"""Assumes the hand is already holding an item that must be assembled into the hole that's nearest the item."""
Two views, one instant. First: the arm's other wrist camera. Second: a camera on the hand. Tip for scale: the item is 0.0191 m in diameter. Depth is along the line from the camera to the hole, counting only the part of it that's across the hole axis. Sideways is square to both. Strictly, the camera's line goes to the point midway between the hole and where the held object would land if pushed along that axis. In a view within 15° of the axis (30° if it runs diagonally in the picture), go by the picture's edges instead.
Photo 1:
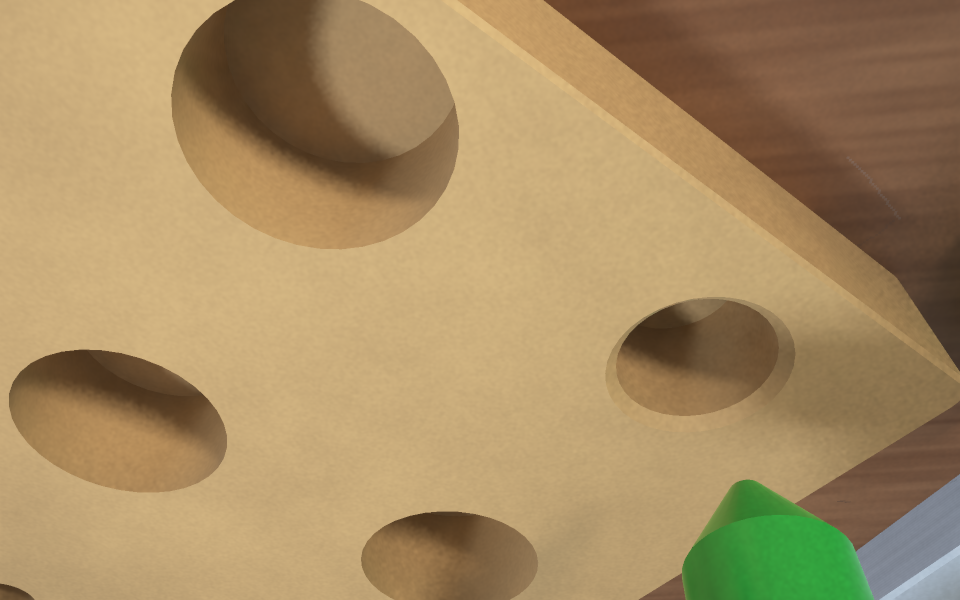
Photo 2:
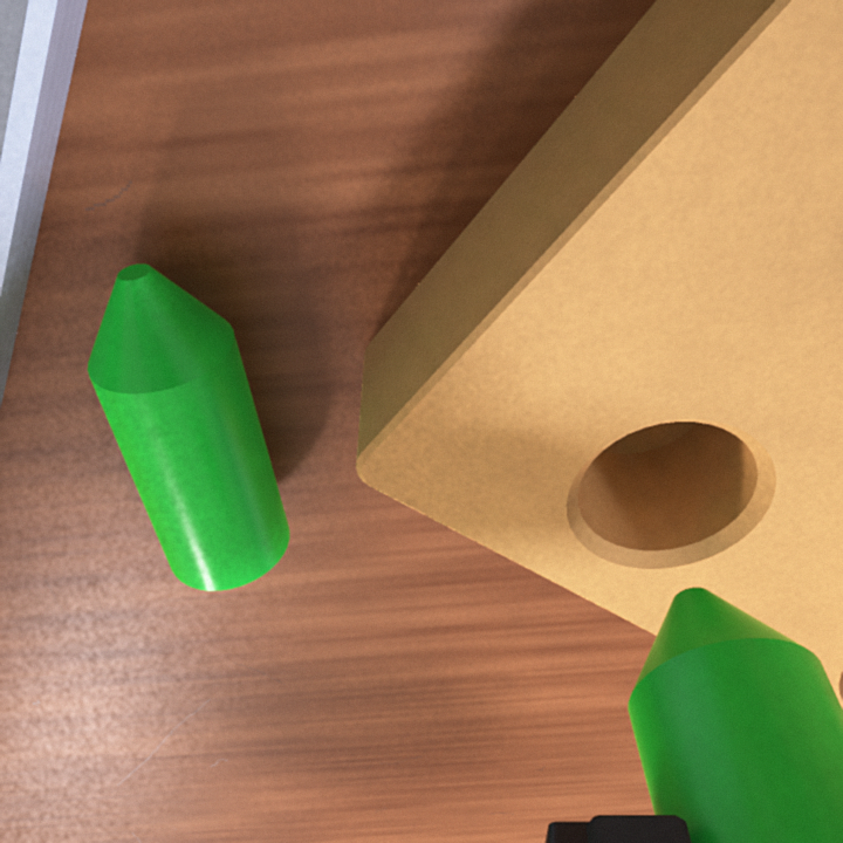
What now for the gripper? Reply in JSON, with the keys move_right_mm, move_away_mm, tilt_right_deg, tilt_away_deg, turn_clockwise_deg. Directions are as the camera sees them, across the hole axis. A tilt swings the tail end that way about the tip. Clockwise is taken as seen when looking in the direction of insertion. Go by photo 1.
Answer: {"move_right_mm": -1.2, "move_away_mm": -3.8, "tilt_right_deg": 1, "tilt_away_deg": 4, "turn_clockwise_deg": 0}
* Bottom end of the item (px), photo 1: x=745, y=490
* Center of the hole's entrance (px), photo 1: x=698, y=369
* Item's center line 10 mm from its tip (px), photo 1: x=764, y=558
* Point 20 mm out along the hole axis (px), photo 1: x=733, y=484
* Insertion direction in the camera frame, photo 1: [0.01, -0.63, 0.78]
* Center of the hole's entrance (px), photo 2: x=670, y=499
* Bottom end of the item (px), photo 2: x=691, y=598
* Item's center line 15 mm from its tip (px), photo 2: x=736, y=727
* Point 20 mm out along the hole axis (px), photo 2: x=712, y=627
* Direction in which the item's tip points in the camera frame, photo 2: [-0.06, -0.67, 0.74]
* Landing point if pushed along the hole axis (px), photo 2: x=654, y=482
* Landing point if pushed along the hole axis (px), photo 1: x=712, y=385

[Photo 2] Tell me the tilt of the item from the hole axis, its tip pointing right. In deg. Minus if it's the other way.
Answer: -1

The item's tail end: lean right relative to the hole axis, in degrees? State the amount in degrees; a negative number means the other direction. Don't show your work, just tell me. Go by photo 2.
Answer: 1
